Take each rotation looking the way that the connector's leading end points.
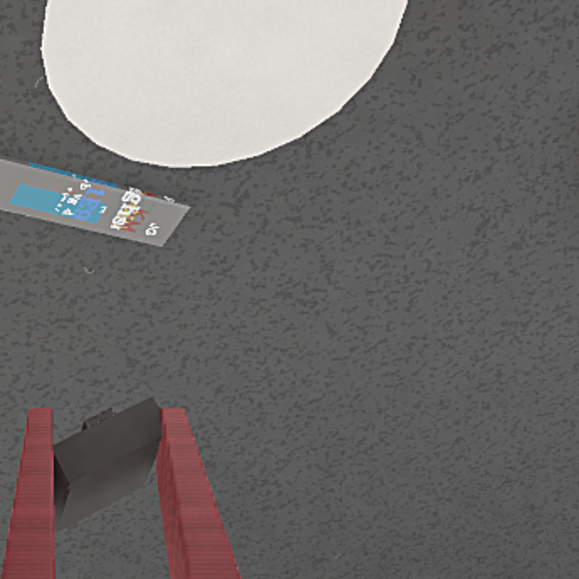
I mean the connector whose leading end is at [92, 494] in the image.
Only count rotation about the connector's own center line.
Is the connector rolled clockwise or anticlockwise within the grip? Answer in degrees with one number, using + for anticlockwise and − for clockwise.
28
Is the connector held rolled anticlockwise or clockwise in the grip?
Anticlockwise
